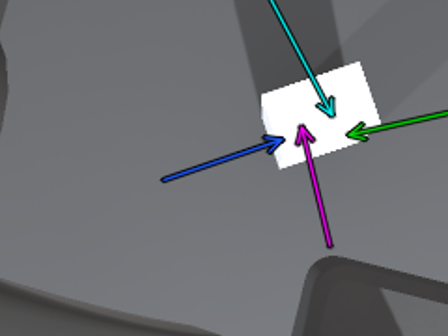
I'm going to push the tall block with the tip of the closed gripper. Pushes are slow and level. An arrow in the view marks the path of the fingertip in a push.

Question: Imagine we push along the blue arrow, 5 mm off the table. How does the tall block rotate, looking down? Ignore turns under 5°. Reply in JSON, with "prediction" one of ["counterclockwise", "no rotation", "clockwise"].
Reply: {"prediction": "no rotation"}
